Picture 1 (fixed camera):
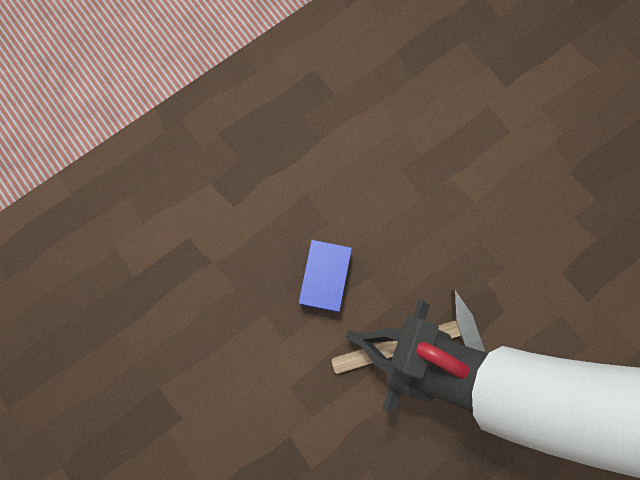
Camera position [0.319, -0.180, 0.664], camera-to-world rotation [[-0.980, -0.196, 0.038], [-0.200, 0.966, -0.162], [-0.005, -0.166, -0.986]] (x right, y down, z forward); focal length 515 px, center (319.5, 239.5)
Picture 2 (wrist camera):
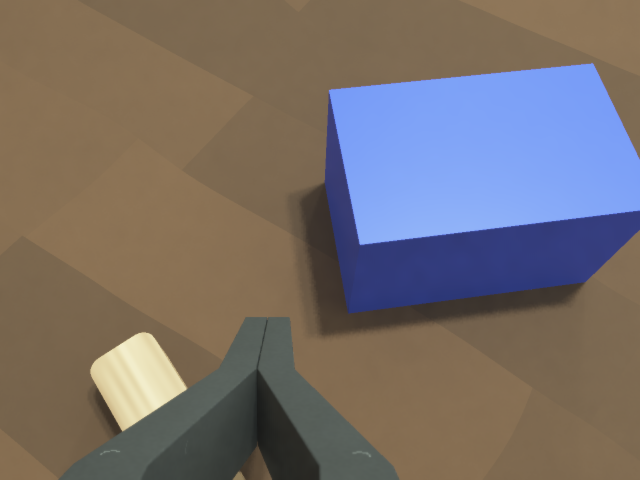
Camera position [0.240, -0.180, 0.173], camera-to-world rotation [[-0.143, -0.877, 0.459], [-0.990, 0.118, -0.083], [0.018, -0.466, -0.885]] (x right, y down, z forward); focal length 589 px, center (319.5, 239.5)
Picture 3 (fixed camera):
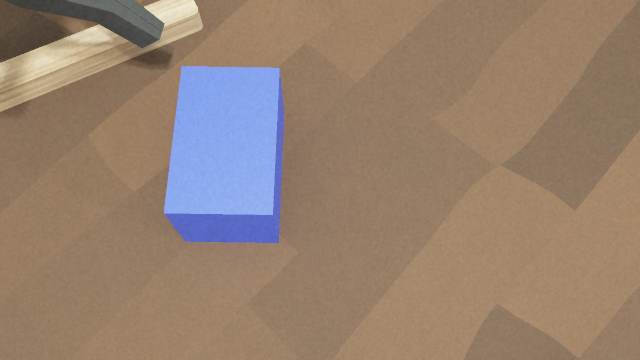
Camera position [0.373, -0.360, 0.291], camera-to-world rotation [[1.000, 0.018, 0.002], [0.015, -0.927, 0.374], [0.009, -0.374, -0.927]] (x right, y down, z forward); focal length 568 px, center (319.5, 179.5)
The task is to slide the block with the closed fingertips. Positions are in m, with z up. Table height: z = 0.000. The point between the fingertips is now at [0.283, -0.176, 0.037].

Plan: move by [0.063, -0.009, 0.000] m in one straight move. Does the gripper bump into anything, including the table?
No

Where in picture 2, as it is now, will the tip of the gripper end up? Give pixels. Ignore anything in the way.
[276, 135]

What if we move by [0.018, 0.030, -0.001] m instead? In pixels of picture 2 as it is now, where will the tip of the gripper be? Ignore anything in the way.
[138, 296]

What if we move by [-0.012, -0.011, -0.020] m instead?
[320, 412]

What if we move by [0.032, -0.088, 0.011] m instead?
[594, 172]

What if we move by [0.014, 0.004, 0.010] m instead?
[239, 279]
